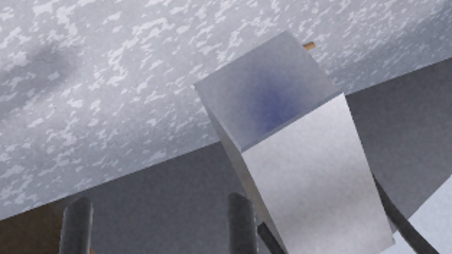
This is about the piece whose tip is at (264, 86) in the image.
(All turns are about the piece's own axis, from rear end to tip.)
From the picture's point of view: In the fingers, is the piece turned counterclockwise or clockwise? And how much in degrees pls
clockwise, 5 deg
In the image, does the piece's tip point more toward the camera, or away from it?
toward
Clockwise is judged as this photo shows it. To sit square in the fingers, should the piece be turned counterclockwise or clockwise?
counterclockwise
